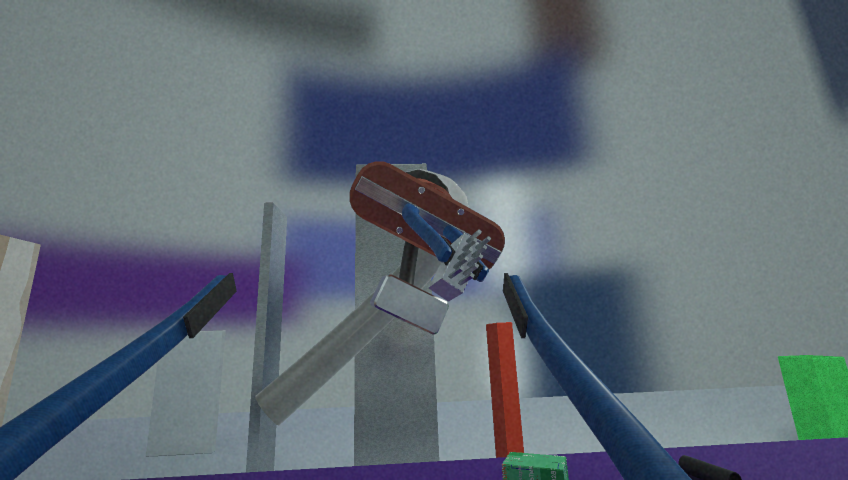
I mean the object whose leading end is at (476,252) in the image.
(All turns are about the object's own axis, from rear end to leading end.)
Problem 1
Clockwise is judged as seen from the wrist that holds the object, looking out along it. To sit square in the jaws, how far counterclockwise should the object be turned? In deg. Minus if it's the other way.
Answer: -8.0
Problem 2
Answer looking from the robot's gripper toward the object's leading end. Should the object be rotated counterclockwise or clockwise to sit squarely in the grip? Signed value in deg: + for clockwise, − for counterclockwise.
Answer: +8.0
